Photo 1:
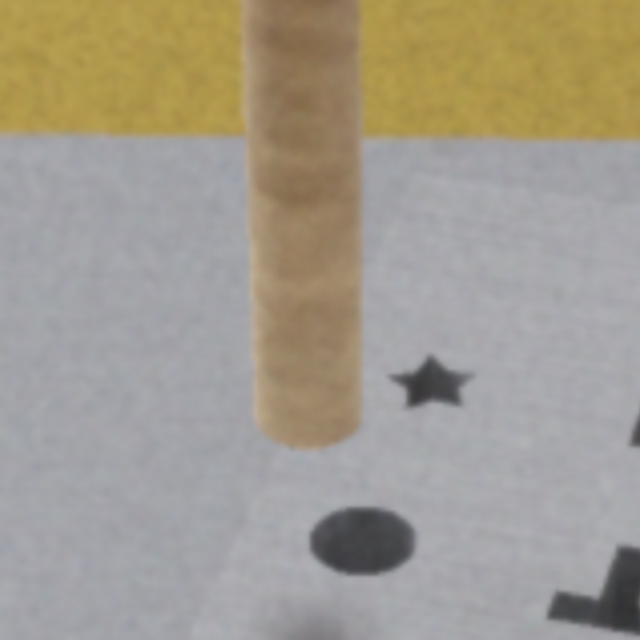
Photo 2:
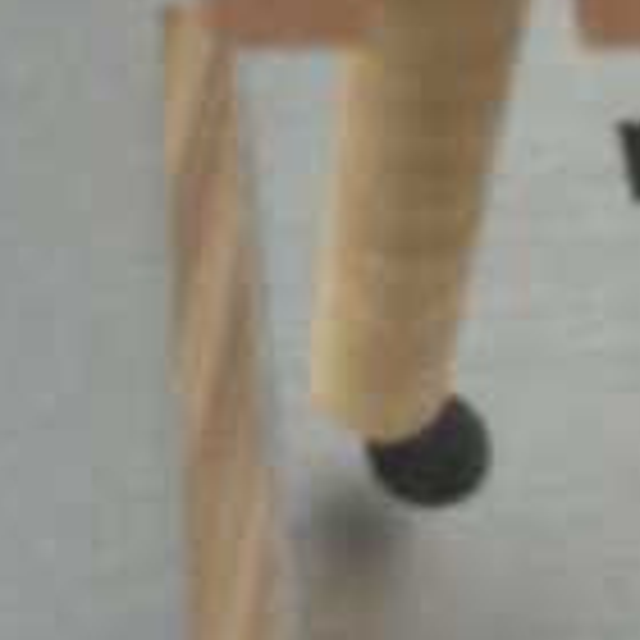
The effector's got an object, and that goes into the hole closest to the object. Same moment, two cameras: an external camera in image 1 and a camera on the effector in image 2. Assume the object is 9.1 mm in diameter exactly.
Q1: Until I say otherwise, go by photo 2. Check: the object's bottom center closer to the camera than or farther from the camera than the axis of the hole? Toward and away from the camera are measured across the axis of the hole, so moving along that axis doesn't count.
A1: closer
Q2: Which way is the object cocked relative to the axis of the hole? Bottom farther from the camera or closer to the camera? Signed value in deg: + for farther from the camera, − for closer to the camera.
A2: 0.0
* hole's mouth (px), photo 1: (363, 540)
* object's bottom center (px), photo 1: (309, 424)
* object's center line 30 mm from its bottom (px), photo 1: (303, 121)
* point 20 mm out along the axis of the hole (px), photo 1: (362, 354)
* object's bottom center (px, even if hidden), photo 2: (379, 382)
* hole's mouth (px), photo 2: (428, 446)
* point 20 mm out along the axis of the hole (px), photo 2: (455, 317)
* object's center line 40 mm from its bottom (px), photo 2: (432, 39)
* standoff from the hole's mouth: 12.2 mm
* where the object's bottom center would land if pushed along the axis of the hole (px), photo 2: (367, 457)
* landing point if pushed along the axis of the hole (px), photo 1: (311, 535)
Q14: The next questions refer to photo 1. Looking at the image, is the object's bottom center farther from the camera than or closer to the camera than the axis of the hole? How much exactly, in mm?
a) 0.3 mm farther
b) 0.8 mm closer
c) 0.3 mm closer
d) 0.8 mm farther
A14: d
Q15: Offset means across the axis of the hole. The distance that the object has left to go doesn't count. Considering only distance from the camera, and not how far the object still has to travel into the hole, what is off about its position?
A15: It is too far from the camera
